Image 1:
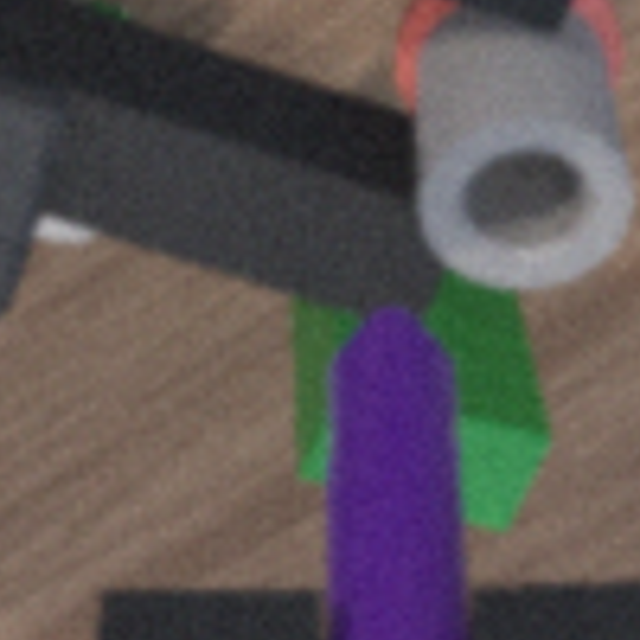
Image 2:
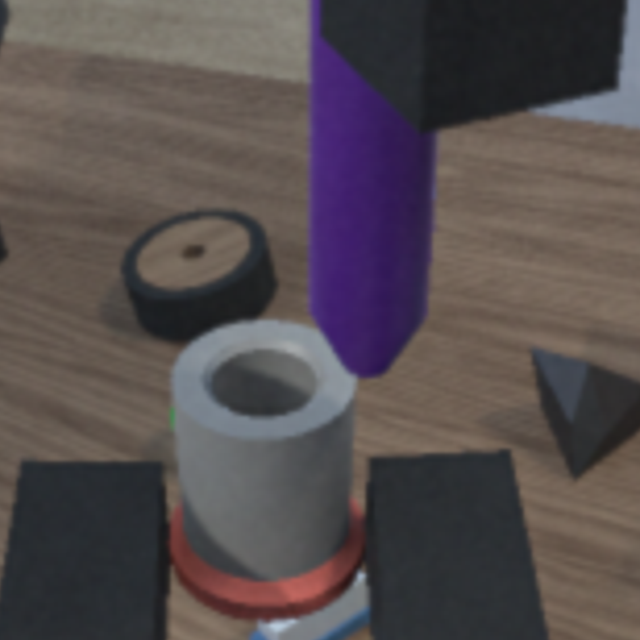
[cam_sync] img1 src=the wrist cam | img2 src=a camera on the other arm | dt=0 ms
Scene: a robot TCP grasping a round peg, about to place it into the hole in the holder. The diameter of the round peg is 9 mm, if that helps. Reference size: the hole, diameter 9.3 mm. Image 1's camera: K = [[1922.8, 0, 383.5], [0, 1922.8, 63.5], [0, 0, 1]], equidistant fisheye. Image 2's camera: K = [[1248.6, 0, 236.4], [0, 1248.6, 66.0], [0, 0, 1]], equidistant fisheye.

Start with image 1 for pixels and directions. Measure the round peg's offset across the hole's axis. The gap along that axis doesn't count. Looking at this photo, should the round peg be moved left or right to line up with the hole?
It should be moved right.
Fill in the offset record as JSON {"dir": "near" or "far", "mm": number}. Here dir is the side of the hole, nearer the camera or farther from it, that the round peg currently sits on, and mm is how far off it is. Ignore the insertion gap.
{"dir": "far", "mm": 4.1}
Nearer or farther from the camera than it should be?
farther
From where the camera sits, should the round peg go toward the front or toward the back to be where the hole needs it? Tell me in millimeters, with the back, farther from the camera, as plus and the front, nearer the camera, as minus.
-4.1 mm
